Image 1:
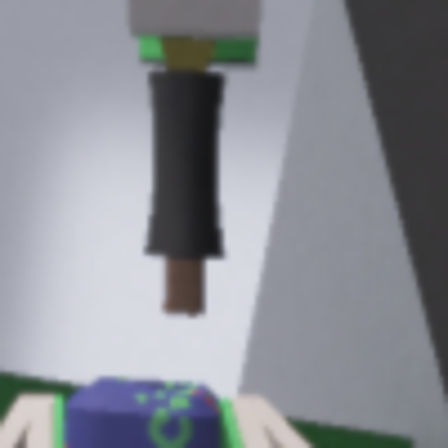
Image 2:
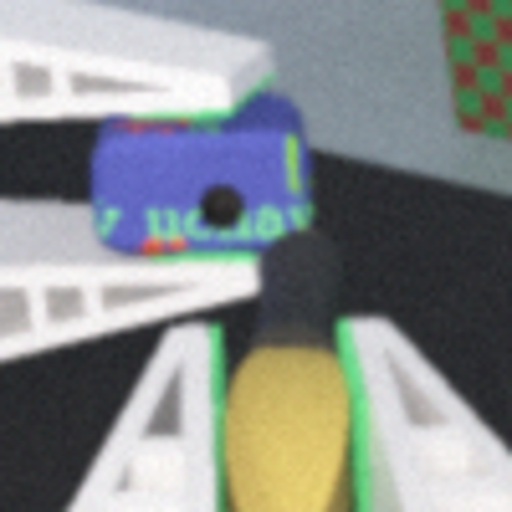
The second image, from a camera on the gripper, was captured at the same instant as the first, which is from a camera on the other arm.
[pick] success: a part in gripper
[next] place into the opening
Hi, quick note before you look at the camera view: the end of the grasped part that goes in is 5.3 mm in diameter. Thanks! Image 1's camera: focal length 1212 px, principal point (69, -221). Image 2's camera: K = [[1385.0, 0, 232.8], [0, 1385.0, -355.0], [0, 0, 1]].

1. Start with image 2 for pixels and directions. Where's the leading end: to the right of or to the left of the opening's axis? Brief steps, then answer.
Leading end at (304, 247), opening at (221, 207)
Gap along the axis ≈ 7.2 mm
Pushed straight in, it lands at (301, 222)
Its miss has a component of 78.8 px to the right
Scale that way ≈ 7.85 px/mm
Offset = 78.8 / 7.85 = 10.0 mm
So: right
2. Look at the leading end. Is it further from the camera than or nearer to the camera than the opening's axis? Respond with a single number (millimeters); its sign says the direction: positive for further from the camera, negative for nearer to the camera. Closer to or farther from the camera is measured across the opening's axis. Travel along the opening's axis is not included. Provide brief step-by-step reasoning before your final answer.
Image 2: leading end at (304, 247), opening at (221, 207)
Image 1: leading end at (184, 314), opening at (160, 385)
Let g be the gap along the axis, d the offset away from image 2's camera, and s the offset to the right in image 2
s ≈ 10.0 mm
In image 2 it looks 4.4 mm out along the axis: 0.39 g + 0.92 d - 0.06 s = 4.4
In image 1 it looks 7.8 mm out along the axis: 1.0 g + 0.06 s = 7.8
Solving: g = 7.2 mm, d = 2.4 mm
So: +2.4
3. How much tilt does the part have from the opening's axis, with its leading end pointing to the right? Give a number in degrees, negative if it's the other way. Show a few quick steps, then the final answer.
Leading end at (304, 247)
30 mm back along its center line: (293, 381)
If it were straight, that would be at (319, 381)
The difference has a component of 26.1 px to the left
At about 9.95 px/mm, that's 26.1 / 9.95 = 2.6 mm
Its back end leans asin(2.6 / 30) = 5° that way, so its leading end points to the right
So: +5
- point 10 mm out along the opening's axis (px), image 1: (162, 287)
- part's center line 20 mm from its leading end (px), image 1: (186, 141)
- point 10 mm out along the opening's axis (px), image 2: (221, 242)
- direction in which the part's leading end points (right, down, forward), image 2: [0.09, -0.02, 1.00]
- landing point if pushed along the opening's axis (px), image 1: (182, 381)
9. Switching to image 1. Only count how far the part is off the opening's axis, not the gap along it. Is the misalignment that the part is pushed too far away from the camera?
Yes
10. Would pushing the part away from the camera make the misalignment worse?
Yes
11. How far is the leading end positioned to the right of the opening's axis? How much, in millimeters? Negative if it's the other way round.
+2.6
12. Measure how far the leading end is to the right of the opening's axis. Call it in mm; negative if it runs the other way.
+2.6
